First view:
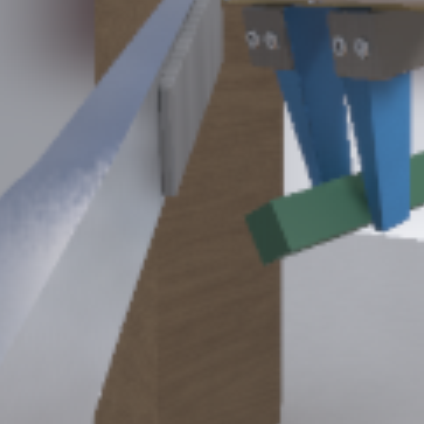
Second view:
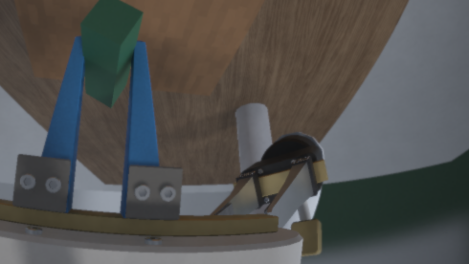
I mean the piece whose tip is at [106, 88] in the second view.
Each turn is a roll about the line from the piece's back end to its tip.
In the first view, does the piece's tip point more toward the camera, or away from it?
toward
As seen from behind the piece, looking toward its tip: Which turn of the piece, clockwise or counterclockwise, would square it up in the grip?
counterclockwise
